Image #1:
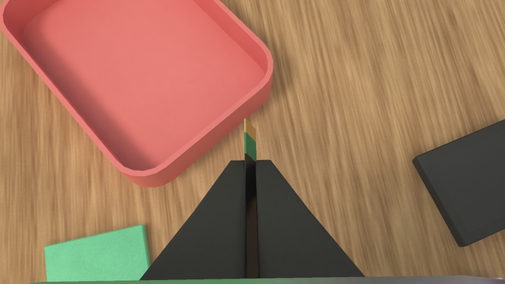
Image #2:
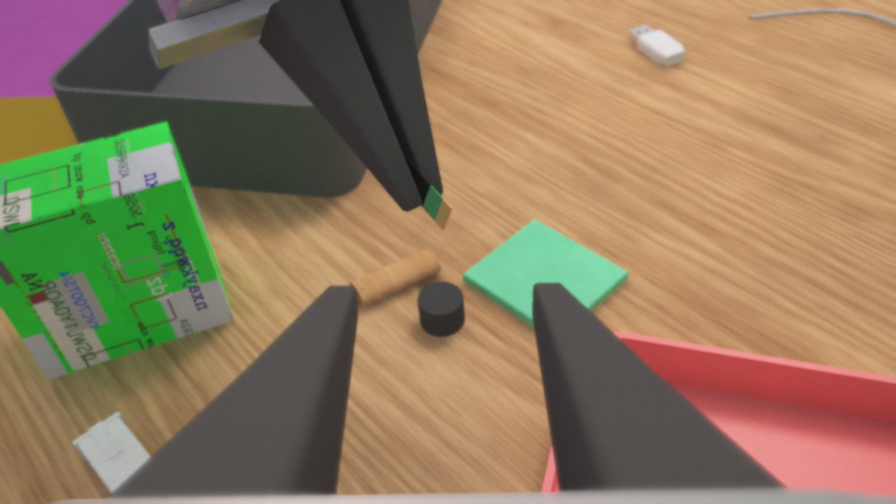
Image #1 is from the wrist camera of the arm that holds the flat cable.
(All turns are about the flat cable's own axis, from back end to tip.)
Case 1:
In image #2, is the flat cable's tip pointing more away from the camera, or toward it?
Toward
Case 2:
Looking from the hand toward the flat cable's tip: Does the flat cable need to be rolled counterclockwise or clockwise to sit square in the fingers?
Clockwise
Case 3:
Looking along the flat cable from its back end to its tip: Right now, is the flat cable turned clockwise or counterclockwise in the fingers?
Counterclockwise
